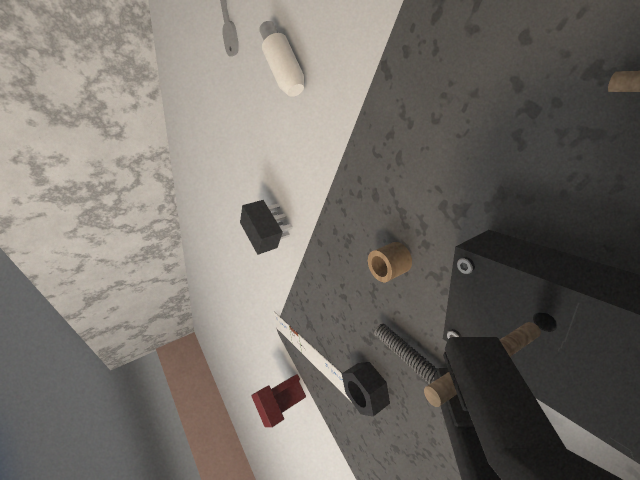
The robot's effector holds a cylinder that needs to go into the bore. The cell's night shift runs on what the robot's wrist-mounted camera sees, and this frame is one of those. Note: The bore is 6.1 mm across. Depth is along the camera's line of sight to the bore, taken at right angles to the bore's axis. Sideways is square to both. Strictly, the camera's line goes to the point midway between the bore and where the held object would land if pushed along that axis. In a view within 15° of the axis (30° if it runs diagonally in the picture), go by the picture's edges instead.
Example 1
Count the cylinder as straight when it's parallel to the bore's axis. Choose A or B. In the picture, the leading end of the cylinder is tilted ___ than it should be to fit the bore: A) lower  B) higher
A
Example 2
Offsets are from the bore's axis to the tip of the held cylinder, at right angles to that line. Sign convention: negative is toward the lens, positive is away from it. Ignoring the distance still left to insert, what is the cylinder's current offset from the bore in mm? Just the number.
1
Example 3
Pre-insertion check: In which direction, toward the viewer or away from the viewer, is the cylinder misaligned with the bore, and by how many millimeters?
Away from the viewer, 1 mm
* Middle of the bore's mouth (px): (544, 321)
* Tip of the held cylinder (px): (532, 329)
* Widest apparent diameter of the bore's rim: 24 px
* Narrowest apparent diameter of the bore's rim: 16 px
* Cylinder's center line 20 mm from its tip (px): (494, 355)
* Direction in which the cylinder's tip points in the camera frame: [0.85, -0.21, 0.48]
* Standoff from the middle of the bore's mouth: 5 mm
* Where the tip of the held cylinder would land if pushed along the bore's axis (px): (539, 322)
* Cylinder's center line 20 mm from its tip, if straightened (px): (497, 361)
